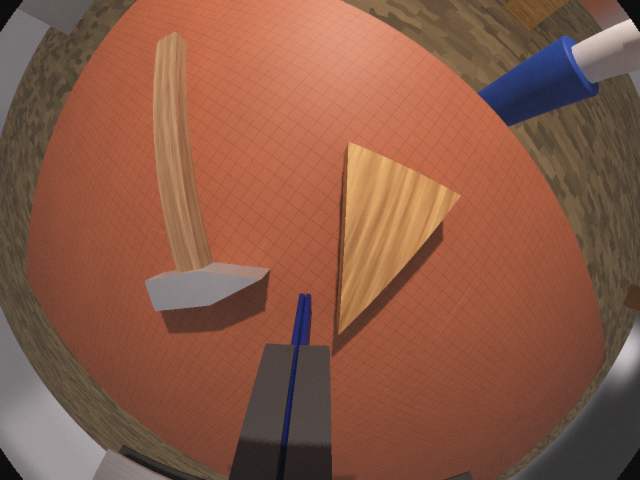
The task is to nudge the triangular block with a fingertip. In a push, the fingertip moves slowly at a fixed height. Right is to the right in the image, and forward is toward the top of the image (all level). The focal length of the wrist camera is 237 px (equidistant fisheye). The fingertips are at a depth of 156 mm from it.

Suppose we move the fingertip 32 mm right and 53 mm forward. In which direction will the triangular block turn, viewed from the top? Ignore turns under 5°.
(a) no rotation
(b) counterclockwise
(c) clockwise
a

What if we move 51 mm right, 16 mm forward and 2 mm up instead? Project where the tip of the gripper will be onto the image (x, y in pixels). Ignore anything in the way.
[383, 282]
